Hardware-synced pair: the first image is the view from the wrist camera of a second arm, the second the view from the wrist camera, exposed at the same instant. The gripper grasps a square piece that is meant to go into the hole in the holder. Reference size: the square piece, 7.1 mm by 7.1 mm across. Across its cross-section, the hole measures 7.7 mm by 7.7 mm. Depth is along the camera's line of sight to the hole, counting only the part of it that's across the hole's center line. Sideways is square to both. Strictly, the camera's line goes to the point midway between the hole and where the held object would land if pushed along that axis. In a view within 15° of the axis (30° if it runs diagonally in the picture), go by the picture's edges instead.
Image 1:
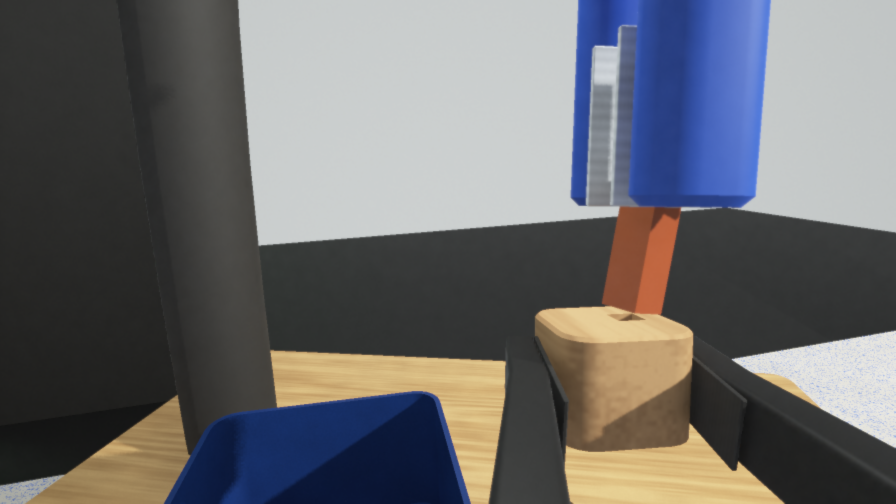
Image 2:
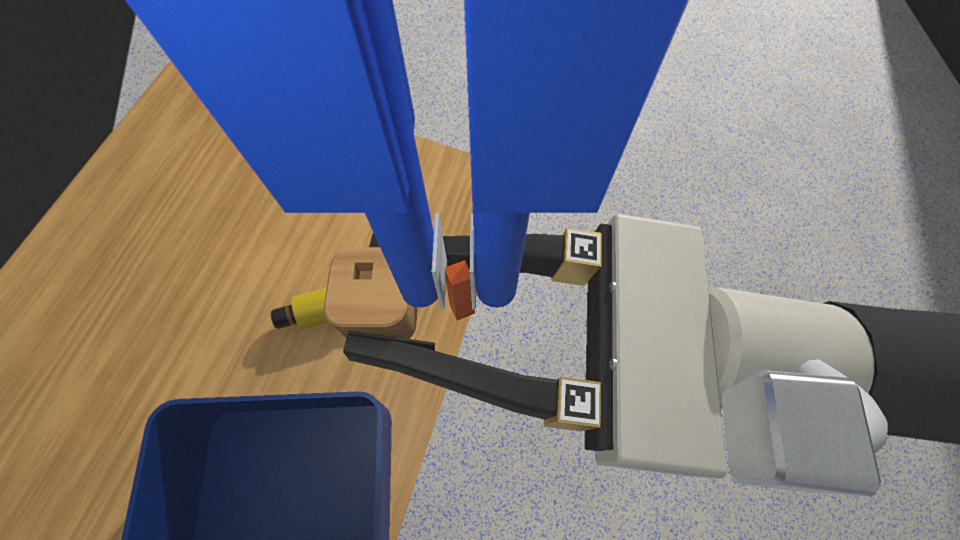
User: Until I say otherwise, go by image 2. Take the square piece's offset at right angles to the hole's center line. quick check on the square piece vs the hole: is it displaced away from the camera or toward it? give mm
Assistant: toward the camera, 36 mm
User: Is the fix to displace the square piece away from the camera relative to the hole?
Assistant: Yes
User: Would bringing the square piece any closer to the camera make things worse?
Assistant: Yes
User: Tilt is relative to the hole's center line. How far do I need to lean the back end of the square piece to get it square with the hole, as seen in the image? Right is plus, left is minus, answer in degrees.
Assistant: -4°
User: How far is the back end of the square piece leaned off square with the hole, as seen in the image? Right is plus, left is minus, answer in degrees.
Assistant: 4°
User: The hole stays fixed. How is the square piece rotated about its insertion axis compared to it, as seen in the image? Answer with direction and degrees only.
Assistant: counterclockwise 24 degrees
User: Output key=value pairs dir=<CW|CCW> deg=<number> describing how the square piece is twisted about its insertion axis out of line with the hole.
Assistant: dir=CCW deg=24
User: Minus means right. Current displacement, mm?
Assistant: -29 mm
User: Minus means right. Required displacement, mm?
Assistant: 29 mm
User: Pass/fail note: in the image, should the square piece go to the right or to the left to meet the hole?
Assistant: To the left
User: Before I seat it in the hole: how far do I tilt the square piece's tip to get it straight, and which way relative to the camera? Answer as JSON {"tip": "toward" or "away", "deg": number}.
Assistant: {"tip": "away", "deg": 9}
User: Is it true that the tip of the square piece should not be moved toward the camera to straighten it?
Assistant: Yes
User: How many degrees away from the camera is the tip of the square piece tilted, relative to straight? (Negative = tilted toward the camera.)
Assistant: -9°
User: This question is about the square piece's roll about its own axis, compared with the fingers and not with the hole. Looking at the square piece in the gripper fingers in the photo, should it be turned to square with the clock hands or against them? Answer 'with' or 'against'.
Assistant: with
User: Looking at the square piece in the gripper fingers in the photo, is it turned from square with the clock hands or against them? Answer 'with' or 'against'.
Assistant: against
